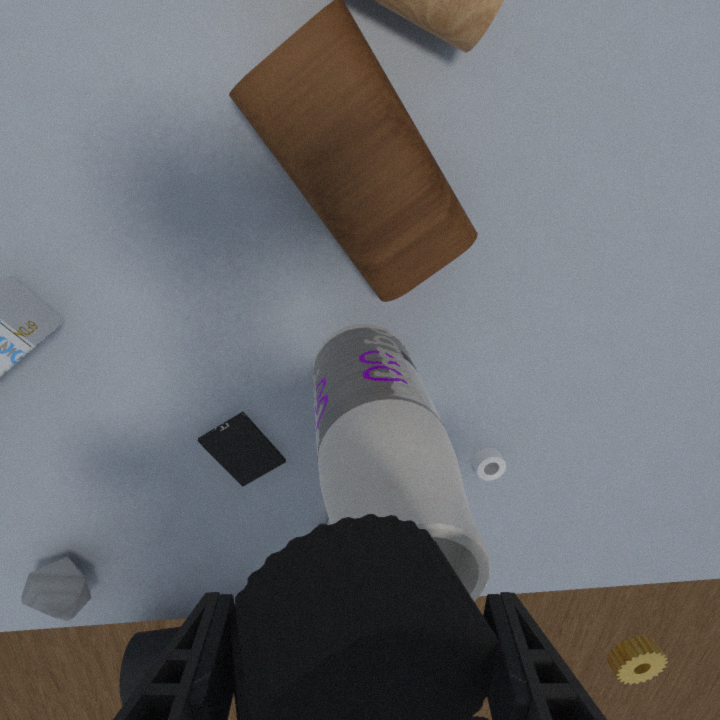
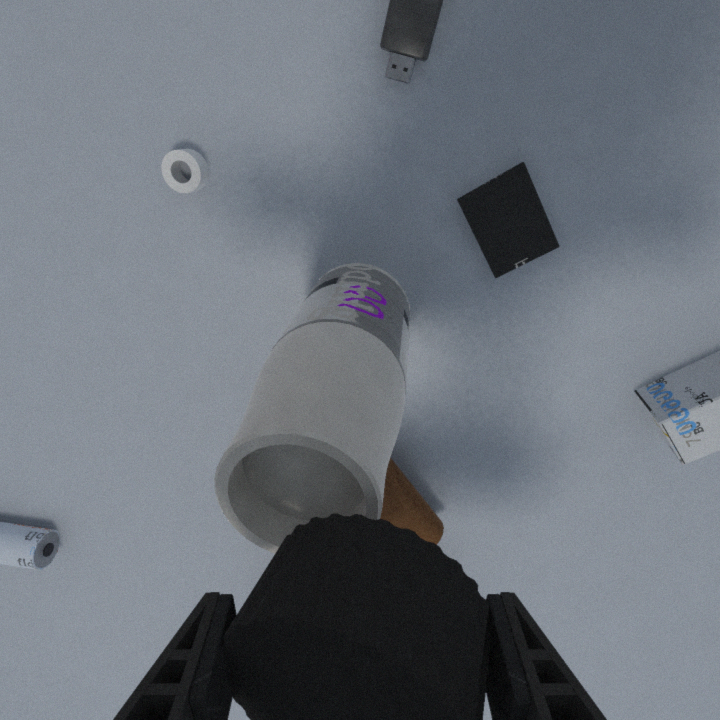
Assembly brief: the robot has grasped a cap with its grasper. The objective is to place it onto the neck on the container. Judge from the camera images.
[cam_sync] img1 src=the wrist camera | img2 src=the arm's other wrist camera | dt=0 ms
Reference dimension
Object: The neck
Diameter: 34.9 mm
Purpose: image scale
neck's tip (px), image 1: (417, 583)
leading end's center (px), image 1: (342, 602)
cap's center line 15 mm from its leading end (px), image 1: (370, 680)
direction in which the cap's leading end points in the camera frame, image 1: [-0.34, -0.42, 0.85]
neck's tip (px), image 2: (296, 501)
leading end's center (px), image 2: (377, 600)
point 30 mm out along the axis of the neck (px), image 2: (247, 648)
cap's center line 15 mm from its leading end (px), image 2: (349, 679)
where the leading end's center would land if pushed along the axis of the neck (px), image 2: (382, 551)
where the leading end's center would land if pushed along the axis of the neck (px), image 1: (337, 553)
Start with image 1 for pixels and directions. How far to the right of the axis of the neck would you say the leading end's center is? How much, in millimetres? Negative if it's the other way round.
-15.9
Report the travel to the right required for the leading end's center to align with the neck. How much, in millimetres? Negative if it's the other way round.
15.9
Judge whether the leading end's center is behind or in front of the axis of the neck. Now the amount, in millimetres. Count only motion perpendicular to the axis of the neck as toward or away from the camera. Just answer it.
14.3 mm in front
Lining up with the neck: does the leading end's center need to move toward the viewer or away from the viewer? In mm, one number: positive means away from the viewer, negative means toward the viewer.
14.3
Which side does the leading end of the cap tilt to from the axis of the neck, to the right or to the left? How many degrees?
13 deg left
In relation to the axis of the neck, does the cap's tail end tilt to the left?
no
